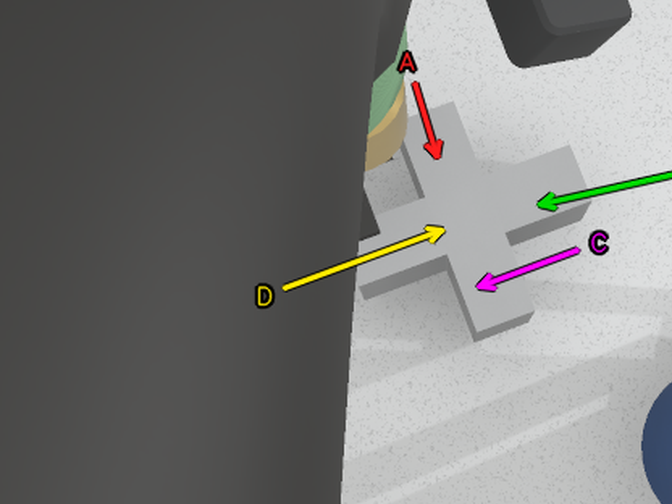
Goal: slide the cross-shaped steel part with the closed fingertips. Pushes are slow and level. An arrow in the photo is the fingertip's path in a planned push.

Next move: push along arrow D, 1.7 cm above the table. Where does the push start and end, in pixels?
From [285, 287] to [441, 230]

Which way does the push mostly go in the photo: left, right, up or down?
right

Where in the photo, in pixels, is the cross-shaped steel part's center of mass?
[464, 224]

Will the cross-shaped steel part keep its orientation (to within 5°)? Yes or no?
Yes
